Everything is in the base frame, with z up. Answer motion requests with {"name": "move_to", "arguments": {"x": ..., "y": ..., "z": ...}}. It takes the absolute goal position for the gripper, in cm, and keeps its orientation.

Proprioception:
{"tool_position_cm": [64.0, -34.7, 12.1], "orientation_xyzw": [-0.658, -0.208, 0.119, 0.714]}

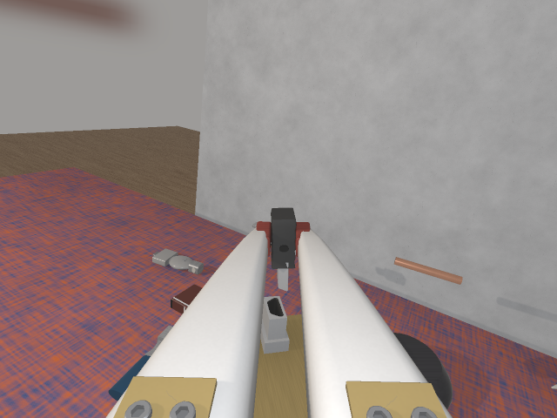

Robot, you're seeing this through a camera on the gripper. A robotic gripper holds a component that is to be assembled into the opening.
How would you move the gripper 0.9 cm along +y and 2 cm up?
{"name": "move_to", "arguments": {"x": 64.0, "y": -33.8, "z": 14.1}}
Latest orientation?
[-0.658, -0.208, 0.119, 0.714]
